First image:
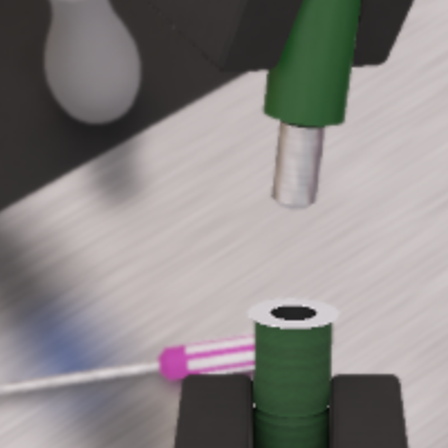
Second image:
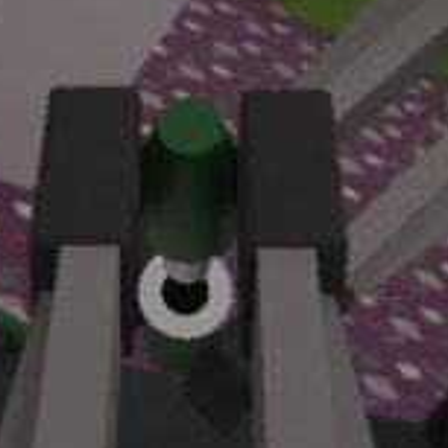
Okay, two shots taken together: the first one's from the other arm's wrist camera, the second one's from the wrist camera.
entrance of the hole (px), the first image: (293, 313)
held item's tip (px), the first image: (293, 205)
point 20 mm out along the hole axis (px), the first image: (296, 154)
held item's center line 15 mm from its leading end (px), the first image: (307, 82)
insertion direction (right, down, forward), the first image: [-0.02, 0.95, 0.31]
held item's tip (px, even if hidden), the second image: (187, 263)
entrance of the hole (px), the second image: (185, 291)
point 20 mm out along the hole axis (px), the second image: (192, 240)
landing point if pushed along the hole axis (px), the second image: (183, 297)
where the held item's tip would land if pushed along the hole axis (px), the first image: (291, 311)

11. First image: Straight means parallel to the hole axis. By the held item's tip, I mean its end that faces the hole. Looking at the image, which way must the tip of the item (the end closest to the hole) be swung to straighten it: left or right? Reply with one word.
right

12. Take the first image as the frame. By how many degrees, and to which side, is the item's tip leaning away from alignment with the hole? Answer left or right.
6 degrees, left

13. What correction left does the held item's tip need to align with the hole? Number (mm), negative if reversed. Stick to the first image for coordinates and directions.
0

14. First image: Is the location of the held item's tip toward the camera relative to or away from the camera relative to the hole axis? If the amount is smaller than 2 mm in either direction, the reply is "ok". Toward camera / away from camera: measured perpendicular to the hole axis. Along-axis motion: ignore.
ok

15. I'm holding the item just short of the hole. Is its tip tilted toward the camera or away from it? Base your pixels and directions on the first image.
Away from the camera.

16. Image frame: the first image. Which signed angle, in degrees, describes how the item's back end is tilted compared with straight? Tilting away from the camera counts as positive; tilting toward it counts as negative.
-3°
